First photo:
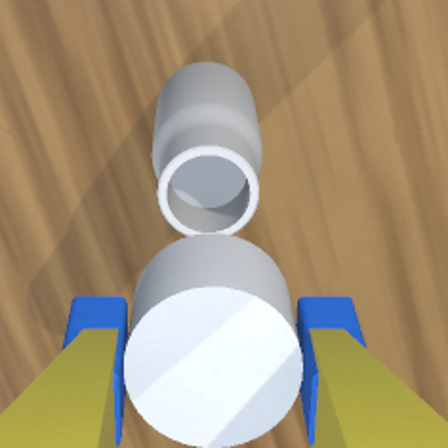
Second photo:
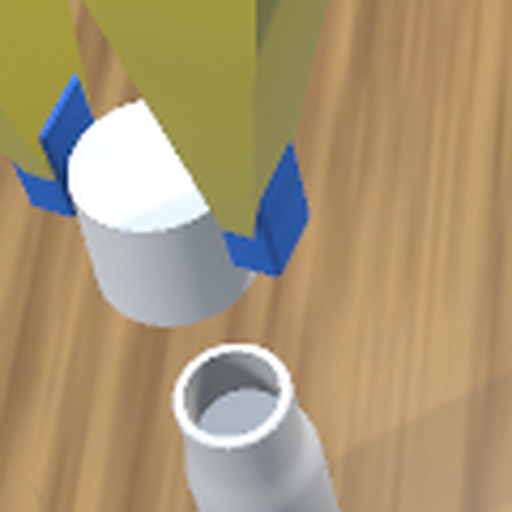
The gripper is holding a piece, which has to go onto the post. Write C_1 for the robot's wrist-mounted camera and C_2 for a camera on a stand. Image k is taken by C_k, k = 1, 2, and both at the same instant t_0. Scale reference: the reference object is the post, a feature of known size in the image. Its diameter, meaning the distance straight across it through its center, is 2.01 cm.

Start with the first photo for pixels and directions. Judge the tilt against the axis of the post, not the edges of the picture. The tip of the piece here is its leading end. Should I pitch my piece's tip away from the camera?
No.
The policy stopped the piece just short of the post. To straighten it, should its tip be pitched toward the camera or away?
Its tip should be pitched toward the camera.
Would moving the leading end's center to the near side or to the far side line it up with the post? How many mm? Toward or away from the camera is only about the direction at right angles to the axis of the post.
1.9 mm to the near side
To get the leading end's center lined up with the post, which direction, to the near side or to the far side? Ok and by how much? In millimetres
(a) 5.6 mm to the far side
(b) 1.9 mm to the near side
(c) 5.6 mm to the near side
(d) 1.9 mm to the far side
b
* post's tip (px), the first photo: (208,194)
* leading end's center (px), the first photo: (211,306)
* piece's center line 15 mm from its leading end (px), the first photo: (212,347)
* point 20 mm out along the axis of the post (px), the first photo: (209,236)
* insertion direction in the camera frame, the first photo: [0.01, -0.41, 0.91]
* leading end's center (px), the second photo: (178,260)
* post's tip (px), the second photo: (231,393)
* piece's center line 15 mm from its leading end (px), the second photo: (162,195)
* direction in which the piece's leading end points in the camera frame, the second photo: [0.08, 0.62, 0.78]
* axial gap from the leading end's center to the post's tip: 42.5 mm
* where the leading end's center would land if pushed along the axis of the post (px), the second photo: (227,403)
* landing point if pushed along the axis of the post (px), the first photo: (208,203)
